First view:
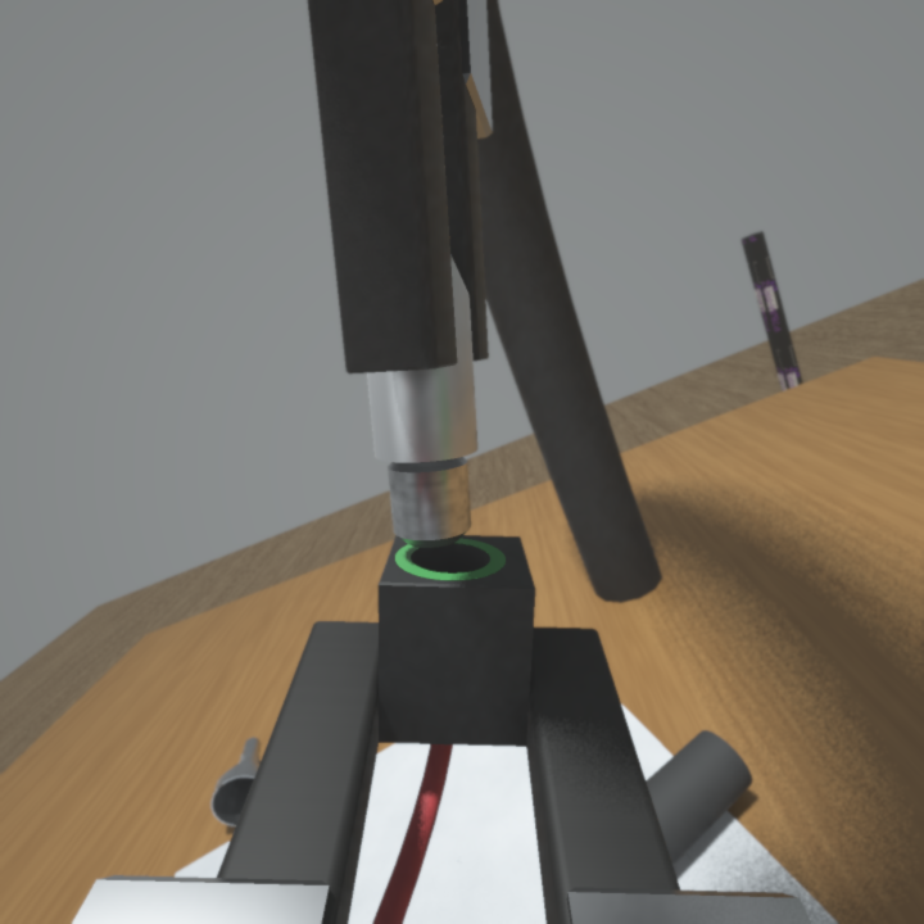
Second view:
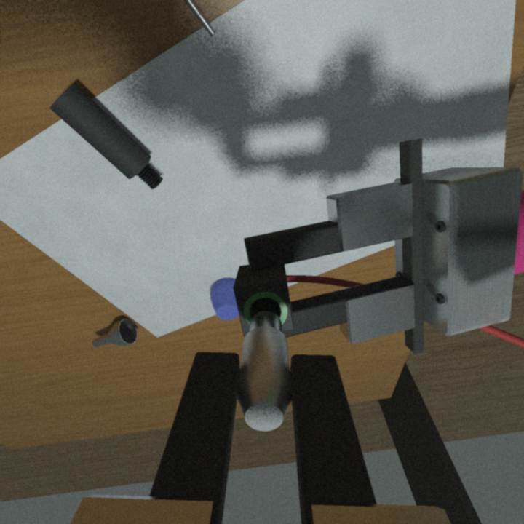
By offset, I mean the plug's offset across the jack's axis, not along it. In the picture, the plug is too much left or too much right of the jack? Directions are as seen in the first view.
Too much left

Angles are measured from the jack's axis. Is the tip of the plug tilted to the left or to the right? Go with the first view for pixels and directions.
The tip is tilted to the right.

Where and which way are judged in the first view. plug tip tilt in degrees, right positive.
5

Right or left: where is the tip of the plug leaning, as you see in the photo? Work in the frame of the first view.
right
